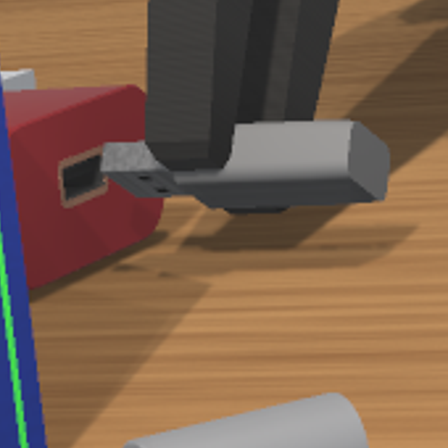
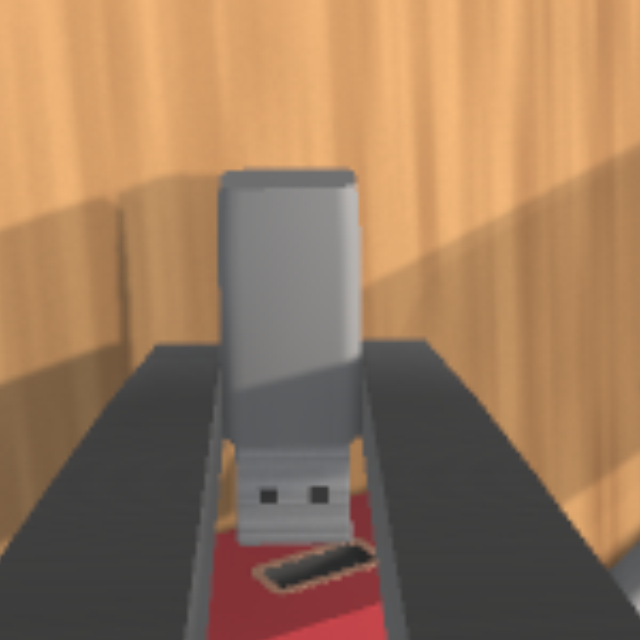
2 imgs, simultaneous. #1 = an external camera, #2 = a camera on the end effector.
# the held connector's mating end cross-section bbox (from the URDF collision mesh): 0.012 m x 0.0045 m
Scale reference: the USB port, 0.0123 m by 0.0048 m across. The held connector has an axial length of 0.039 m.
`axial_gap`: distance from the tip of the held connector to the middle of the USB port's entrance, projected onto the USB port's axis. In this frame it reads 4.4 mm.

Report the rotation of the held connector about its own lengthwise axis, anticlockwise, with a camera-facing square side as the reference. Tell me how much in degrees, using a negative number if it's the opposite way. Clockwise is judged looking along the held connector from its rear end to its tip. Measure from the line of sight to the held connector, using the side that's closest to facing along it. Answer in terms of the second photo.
0
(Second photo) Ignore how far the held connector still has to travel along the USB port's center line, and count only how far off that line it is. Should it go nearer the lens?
No
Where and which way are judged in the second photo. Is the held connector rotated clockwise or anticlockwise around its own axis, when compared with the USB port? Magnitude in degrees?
clockwise, 30°
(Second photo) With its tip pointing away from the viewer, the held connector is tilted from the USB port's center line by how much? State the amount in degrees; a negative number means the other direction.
0
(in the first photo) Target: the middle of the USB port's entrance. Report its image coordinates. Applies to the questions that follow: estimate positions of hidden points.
[83, 177]
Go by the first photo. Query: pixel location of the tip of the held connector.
[120, 170]
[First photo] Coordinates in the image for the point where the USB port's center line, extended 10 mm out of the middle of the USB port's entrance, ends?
[144, 174]
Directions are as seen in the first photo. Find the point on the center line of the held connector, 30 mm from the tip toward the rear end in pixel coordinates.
[308, 163]
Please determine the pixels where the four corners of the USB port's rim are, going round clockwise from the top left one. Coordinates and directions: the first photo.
[61, 168], [101, 152], [105, 185], [65, 201]
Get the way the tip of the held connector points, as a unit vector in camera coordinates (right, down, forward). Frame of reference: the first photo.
[-0.91, 0.04, 0.41]
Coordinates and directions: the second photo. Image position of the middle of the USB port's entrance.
[319, 565]
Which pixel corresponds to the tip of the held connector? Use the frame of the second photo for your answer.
[294, 535]
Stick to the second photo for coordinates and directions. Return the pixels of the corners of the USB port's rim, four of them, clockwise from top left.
[259, 570], [354, 542], [378, 559], [281, 589]
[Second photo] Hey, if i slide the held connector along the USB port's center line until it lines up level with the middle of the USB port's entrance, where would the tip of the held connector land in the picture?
[295, 573]
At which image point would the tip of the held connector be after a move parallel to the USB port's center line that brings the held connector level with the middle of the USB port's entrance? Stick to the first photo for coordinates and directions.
[93, 171]
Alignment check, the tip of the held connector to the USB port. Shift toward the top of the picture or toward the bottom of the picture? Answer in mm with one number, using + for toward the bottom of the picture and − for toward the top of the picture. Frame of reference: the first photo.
0.7
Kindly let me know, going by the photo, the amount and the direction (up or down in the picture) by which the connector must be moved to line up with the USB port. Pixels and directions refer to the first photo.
Down, 0.7 mm
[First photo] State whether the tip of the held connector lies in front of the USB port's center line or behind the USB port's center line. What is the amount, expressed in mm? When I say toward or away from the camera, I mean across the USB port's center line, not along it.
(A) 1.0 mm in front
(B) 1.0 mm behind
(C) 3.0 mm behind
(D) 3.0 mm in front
C
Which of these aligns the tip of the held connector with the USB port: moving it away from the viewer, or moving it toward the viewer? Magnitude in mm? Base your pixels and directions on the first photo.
toward, 3.0 mm
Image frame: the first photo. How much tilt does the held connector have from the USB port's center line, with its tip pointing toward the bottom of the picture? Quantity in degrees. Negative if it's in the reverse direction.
0
